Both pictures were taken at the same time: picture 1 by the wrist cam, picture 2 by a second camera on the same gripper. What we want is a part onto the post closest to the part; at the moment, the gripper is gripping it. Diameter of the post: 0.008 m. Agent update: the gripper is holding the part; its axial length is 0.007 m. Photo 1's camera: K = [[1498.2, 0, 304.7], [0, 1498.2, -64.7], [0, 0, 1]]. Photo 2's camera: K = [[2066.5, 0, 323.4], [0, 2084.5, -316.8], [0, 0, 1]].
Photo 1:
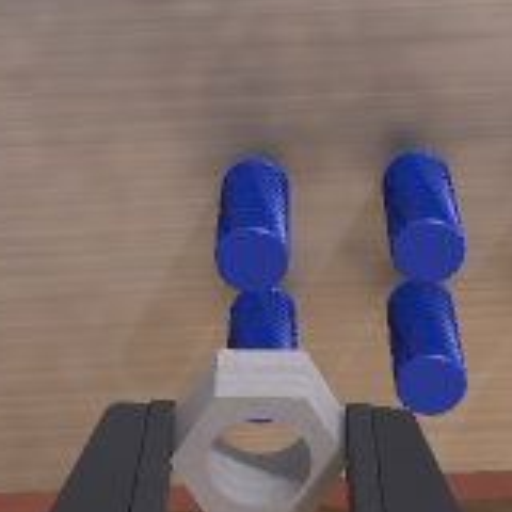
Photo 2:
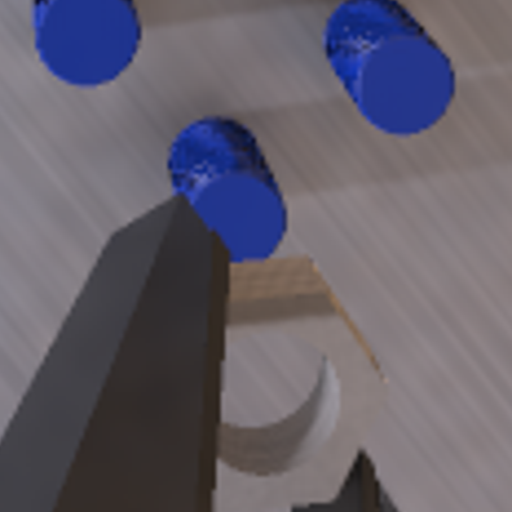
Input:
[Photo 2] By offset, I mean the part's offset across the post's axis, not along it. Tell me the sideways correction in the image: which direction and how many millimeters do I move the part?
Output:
Right, 1.8 mm
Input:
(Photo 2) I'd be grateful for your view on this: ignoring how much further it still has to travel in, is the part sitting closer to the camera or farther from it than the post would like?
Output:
closer
